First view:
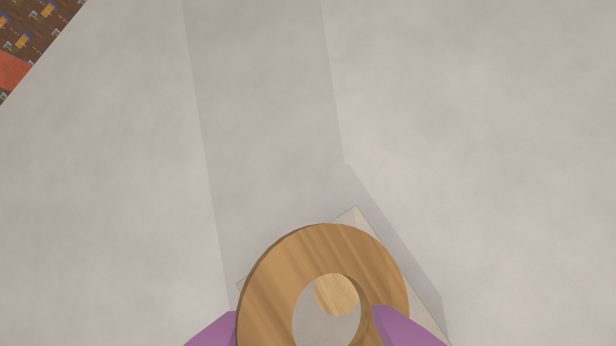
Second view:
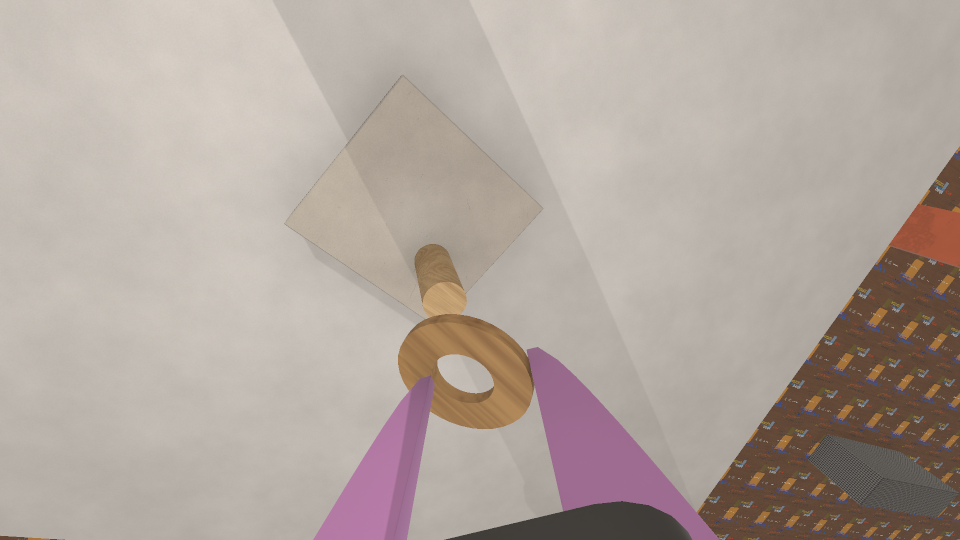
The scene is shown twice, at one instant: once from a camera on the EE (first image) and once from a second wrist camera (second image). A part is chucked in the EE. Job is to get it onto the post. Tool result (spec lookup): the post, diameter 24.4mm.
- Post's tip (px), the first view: [336, 291]
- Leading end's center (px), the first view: [325, 313]
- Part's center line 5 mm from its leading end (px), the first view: [331, 317]
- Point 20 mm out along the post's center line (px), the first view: [333, 302]
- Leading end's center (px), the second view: [466, 369]
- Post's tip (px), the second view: [444, 302]
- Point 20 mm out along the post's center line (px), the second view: [450, 319]
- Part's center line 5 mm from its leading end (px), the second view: [463, 377]
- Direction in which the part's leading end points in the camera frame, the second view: [0.28, -0.50, 0.82]
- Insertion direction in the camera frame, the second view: [-0.21, -0.38, 0.90]
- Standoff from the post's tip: 55.7 mm
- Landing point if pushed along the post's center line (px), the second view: [448, 310]
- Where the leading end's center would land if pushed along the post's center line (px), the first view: [335, 280]

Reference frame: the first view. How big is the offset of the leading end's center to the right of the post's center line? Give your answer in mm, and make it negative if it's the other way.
-0.4

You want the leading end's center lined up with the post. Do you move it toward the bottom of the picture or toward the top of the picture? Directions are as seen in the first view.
Down

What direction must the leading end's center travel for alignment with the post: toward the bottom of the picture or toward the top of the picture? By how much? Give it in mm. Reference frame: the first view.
Down, 5.8 mm

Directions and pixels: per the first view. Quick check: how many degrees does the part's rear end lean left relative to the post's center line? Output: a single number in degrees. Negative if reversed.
-29

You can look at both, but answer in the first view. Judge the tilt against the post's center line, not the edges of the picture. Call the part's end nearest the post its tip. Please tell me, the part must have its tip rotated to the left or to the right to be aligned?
To the right.
